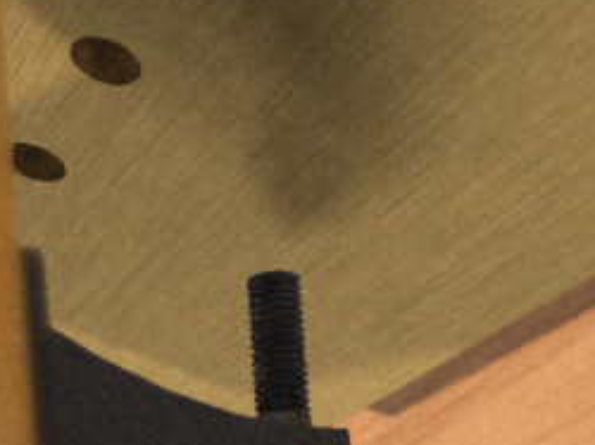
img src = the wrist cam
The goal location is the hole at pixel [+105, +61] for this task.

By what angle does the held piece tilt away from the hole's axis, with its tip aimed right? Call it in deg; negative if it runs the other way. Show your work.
Tip at (273, 278)
10 mm back along its center line: (279, 368)
If it were straight, that would be at (252, 359)
The difference has a component of 30.2 px right
At about 9.54 px/mm, that's 30.2 / 9.54 = 3.2 mm
Its tail end leans asin(3.2 / 10) = 19° that way, so its tip points left
Final answer: -19
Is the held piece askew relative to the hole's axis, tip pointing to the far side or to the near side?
Near side
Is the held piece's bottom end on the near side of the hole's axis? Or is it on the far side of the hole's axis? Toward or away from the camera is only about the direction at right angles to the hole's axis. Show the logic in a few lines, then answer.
Tip at (273, 278), hole at (105, 61)
Gap along the axis ≈ 4.8 mm
Pushed straight in, it lands at (283, 241)
Its miss has a component of 117.2 px to the far side
Scale that way ≈ 5.42 px/mm
Offset = 117.2 / 5.42 = 21.6 mm
Final answer: Far side
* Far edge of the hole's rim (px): (102, 82)
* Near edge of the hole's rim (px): (109, 39)
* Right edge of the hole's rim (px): (141, 73)
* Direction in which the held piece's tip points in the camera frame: [-0.11, -0.95, 0.29]
